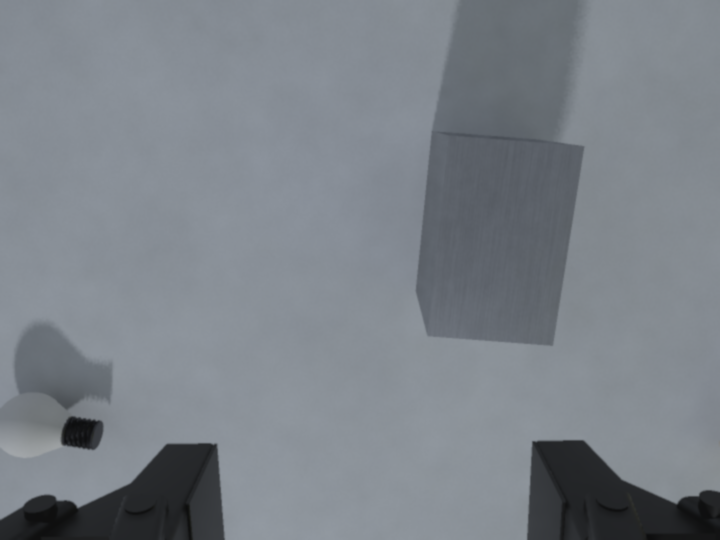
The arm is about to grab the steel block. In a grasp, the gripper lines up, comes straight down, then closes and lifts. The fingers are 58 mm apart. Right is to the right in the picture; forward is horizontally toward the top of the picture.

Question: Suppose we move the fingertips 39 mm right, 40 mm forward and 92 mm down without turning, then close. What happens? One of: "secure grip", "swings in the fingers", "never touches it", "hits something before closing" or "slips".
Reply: secure grip

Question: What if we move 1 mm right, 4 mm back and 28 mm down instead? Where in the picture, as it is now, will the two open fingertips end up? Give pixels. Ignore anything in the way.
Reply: [255, 445] and [503, 443]

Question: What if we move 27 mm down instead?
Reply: [248, 430] and [499, 428]
